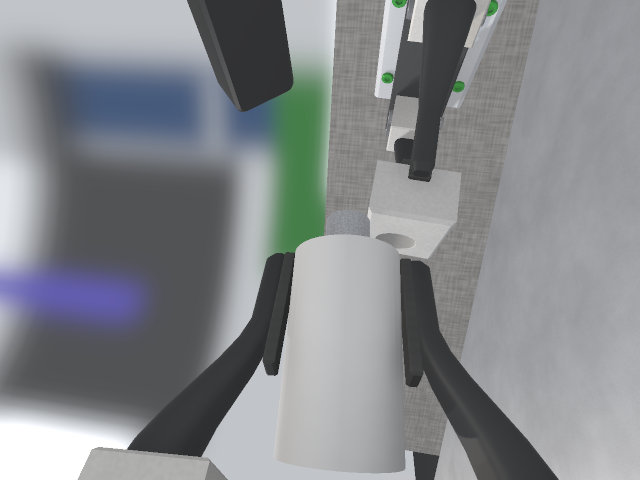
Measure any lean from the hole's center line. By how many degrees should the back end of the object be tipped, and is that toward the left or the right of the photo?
9°, toward the left.

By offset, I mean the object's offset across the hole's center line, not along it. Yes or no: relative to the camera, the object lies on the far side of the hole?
No

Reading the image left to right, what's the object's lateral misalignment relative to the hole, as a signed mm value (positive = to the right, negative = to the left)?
-13.8 mm

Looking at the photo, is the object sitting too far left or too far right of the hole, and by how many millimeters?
Too far left, 13.8 mm

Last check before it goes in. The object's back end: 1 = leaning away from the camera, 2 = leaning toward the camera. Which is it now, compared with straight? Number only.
2
